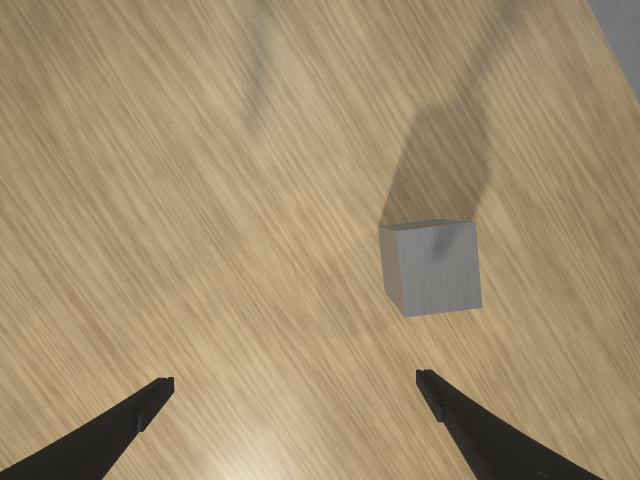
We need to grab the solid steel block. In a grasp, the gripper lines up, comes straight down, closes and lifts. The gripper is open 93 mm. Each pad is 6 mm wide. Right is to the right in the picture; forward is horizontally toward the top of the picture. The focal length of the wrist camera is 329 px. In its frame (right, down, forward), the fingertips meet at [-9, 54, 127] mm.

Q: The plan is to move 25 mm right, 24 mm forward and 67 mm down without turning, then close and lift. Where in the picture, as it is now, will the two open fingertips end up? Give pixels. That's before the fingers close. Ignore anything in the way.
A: [266, 282] and [425, 278]

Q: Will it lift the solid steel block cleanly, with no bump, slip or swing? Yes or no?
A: No
